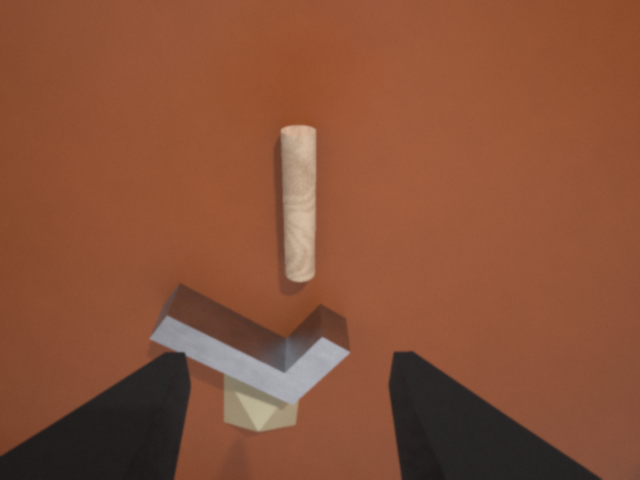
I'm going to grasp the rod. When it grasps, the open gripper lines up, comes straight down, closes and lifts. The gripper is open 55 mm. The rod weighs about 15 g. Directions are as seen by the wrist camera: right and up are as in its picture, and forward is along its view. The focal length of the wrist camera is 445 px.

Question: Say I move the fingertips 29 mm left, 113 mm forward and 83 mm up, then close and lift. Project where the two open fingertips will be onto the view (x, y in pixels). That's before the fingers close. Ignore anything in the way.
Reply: [196, 147] and [301, 148]

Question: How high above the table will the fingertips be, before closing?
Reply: 13 mm

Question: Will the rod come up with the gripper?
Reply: No.

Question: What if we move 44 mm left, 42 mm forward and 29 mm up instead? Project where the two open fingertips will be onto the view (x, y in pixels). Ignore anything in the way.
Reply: [102, 255] and [254, 256]

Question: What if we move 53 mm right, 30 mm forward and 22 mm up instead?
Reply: [370, 277] and [529, 278]

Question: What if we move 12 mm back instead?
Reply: [174, 382] and [398, 381]

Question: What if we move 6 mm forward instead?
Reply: [194, 362] and [387, 361]

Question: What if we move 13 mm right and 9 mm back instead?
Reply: [230, 379] and [447, 377]

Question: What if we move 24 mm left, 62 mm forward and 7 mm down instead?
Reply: [175, 342] and [310, 342]

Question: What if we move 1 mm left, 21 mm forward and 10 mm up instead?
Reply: [205, 318] and [378, 318]

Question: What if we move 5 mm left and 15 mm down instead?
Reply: [170, 423] and [373, 421]
